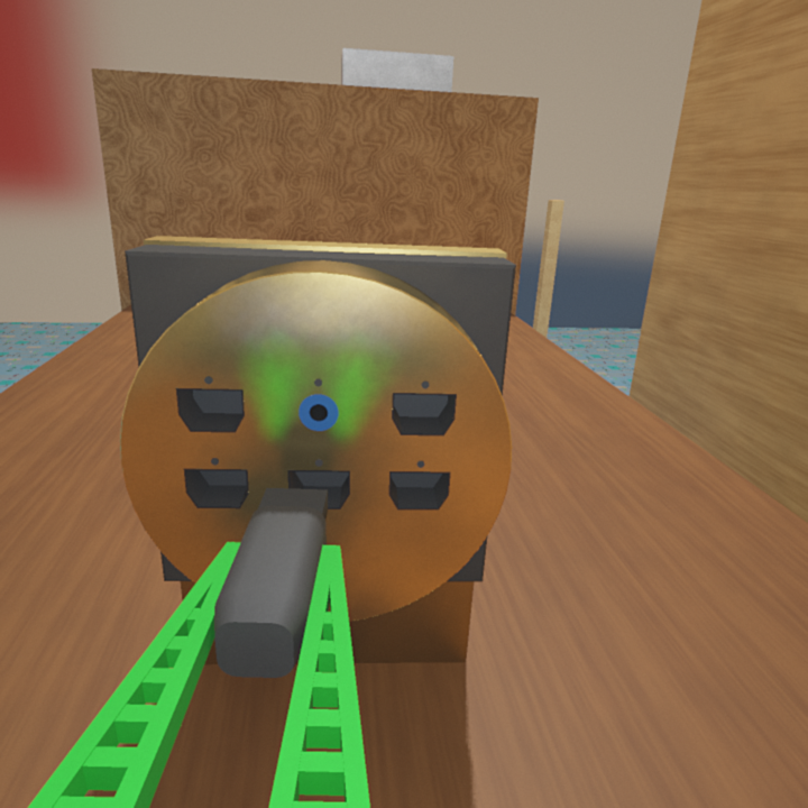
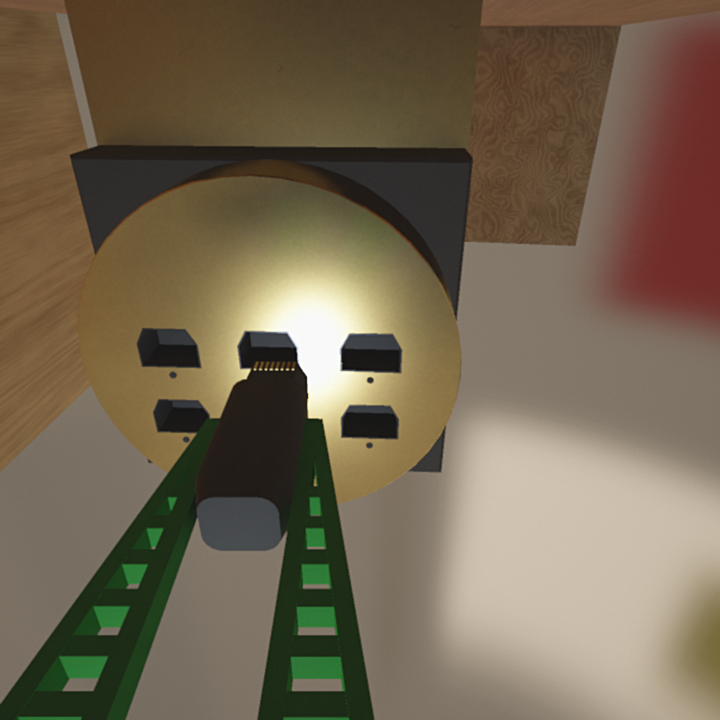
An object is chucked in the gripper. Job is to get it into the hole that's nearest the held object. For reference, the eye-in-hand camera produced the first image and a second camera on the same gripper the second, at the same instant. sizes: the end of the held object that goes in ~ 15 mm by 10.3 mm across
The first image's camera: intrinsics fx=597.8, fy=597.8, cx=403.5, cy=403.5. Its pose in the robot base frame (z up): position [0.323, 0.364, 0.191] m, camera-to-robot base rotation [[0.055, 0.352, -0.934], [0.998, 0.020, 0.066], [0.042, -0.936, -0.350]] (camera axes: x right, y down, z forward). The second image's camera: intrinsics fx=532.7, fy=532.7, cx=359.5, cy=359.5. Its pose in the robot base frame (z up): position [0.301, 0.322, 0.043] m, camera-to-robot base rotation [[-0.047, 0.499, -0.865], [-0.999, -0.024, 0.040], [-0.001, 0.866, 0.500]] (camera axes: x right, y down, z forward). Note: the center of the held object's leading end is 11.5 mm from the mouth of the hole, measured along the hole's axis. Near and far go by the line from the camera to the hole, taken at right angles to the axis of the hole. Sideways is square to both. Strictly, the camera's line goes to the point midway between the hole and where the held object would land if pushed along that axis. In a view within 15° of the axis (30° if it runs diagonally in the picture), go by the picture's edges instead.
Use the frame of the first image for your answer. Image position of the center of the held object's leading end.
(297, 506)
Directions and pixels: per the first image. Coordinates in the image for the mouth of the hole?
(319, 489)
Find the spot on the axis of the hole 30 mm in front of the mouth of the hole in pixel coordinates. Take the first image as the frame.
(308, 555)
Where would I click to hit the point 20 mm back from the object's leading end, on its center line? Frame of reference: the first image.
(283, 554)
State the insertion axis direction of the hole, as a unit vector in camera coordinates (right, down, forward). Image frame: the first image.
[-0.05, -0.35, 0.93]
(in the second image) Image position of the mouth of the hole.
(268, 350)
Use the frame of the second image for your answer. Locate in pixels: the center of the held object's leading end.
(277, 379)
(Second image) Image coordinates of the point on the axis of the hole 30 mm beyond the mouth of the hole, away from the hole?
(241, 417)
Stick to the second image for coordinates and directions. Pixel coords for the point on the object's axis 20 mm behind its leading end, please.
(265, 427)
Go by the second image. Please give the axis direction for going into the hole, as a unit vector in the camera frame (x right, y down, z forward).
[0.05, -0.50, 0.87]
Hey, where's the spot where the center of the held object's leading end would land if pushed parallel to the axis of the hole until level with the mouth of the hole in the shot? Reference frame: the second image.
(285, 356)
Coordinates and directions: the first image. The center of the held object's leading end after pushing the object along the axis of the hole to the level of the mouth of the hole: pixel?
(302, 484)
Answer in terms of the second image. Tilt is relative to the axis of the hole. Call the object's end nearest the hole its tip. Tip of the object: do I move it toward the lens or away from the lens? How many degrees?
Toward the lens, 2°
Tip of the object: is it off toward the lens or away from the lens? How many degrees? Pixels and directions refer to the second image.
Away from the lens, 2°
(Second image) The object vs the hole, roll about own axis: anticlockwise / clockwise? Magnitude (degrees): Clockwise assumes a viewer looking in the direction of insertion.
0°
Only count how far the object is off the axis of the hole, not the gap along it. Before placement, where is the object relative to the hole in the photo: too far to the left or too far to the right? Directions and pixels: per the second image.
It's too far to the right.
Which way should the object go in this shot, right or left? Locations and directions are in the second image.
It should go left.
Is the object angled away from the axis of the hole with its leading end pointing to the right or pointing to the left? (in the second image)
Left
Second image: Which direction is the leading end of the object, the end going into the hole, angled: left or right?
left
